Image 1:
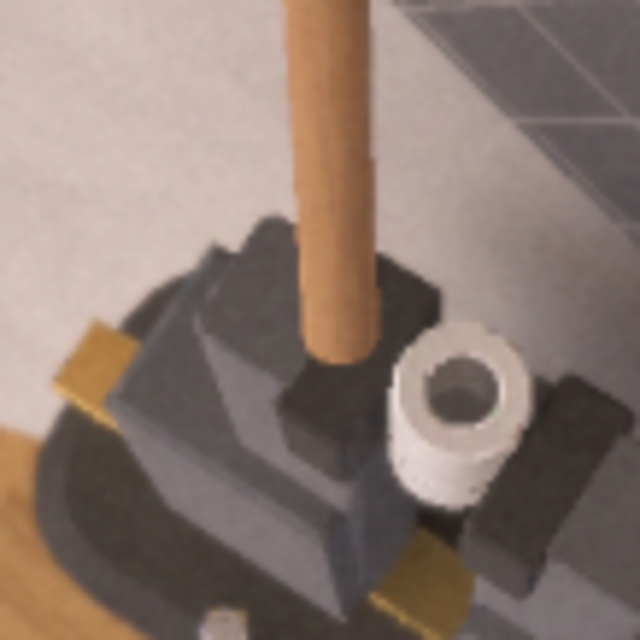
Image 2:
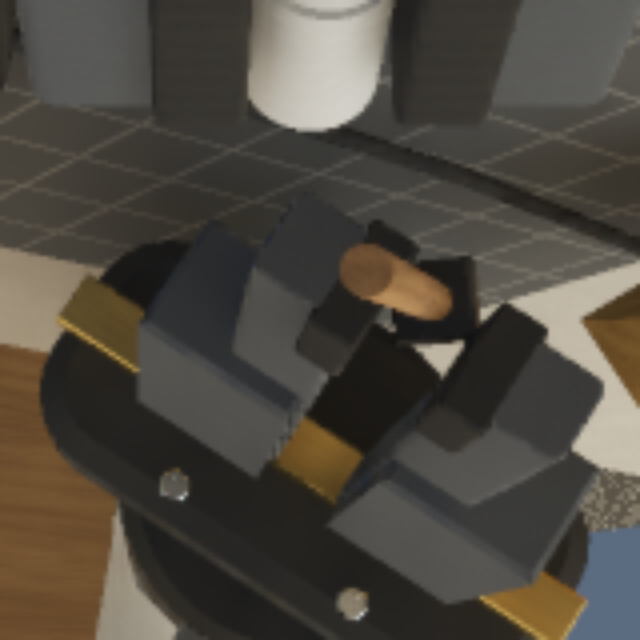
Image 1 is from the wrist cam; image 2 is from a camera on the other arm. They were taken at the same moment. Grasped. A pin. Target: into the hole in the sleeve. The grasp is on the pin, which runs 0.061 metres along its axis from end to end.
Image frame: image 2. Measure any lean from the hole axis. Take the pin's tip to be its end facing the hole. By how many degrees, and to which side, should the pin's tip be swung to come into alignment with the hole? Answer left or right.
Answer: 9 degrees, right

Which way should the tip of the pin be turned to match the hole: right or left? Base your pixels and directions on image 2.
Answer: Right

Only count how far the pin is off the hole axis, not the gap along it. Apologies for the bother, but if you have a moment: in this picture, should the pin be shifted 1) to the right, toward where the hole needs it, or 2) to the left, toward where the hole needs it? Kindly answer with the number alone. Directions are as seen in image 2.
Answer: 2

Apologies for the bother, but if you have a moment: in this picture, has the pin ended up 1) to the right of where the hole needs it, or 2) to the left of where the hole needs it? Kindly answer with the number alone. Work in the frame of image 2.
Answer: 1

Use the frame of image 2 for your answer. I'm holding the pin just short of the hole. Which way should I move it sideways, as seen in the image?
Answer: Left.

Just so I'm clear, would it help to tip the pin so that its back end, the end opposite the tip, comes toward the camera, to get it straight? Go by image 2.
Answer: Yes

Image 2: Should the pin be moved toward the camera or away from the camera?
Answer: away from the camera
